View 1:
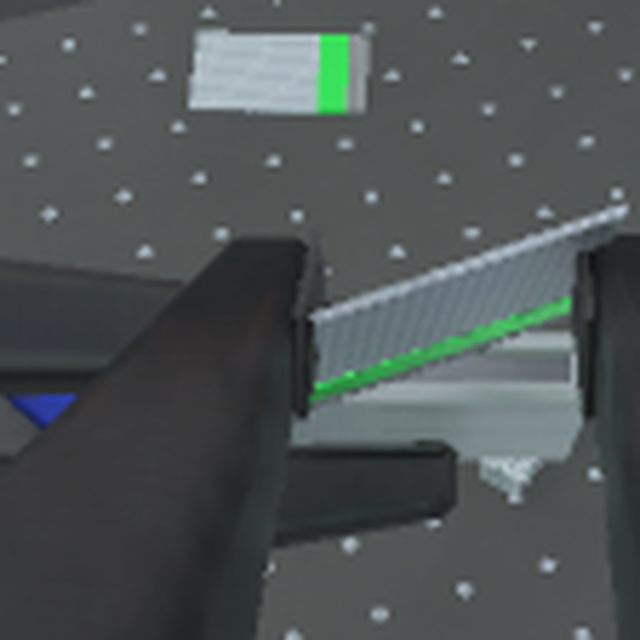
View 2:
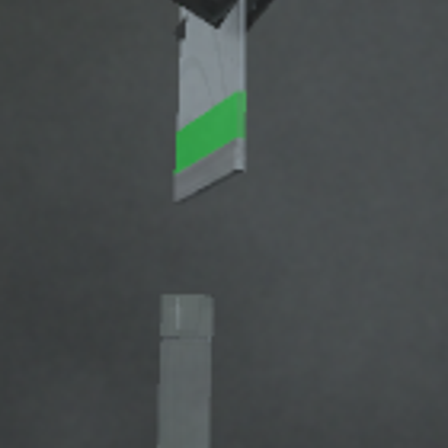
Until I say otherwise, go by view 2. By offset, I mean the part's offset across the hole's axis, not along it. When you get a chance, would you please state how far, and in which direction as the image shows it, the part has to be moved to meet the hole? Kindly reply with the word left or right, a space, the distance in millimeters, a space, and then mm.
left 2 mm

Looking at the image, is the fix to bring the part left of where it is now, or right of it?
The fix is to bring it left.

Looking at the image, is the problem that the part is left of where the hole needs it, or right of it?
It's right of it.

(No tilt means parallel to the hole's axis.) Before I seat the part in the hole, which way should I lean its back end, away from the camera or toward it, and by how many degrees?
Toward the camera, by 4 degrees.

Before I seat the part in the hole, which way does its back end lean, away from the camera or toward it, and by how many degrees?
Away from the camera, by 4 degrees.
